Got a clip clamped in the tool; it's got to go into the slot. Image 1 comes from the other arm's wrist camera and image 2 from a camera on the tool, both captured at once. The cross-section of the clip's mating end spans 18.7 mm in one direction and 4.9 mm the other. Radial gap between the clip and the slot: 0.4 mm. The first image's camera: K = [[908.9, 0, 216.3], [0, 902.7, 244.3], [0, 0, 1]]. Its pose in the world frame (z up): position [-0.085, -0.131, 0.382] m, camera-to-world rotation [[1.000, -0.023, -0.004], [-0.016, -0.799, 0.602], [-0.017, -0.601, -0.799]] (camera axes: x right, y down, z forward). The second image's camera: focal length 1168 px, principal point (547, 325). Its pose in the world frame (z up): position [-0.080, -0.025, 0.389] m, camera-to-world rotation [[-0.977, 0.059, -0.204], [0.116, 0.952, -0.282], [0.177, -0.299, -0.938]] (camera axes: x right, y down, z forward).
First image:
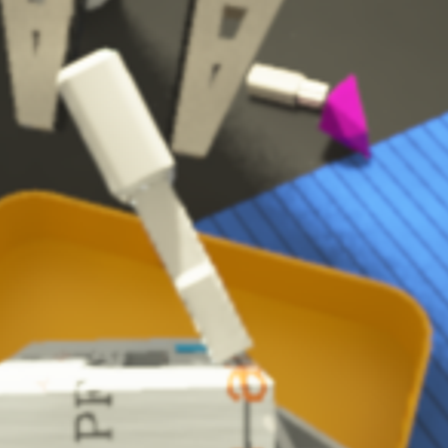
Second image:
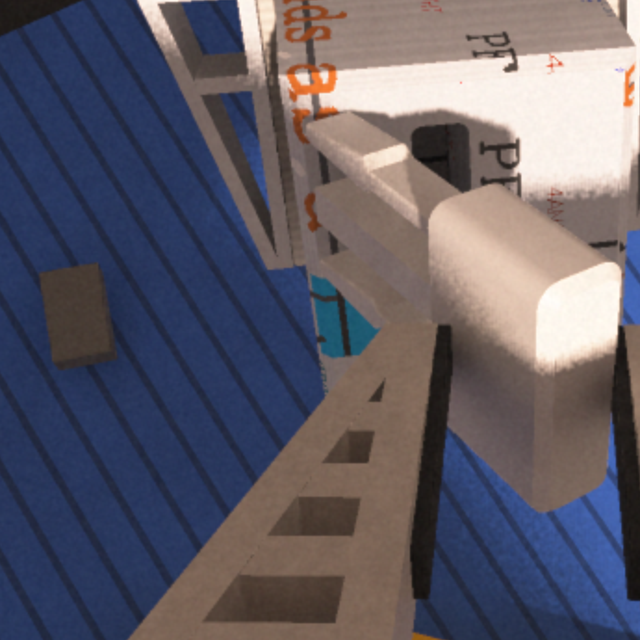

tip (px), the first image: (230, 346)
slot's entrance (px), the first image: (146, 359)
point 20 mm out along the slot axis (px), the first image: (143, 208)
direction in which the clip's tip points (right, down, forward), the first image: [0.46, 0.89, 0.02]
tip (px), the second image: (335, 195)
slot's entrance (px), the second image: (444, 210)
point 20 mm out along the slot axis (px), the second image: (473, 324)
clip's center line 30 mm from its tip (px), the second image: (515, 344)
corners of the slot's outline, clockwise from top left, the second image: (410, 127), (468, 122), (475, 285), (422, 291)
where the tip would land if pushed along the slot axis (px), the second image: (334, 186)
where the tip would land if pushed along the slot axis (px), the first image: (230, 360)
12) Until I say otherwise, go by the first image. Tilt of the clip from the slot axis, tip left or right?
right
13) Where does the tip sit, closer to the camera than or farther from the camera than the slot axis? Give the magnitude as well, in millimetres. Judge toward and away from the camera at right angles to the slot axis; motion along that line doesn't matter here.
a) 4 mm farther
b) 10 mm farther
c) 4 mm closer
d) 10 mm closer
c
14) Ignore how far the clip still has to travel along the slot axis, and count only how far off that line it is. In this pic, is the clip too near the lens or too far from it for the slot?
Too near
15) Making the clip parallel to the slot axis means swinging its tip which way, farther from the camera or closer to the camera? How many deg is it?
closer, 1°
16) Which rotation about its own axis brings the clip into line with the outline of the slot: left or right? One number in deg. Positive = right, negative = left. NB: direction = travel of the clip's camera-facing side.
2
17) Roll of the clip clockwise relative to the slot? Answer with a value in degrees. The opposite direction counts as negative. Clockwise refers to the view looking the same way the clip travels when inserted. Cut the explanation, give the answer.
2
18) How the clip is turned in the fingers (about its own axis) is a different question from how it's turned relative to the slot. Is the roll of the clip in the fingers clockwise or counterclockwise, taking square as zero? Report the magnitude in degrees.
clockwise, 1°
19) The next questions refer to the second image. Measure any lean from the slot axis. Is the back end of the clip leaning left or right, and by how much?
Right, 26°
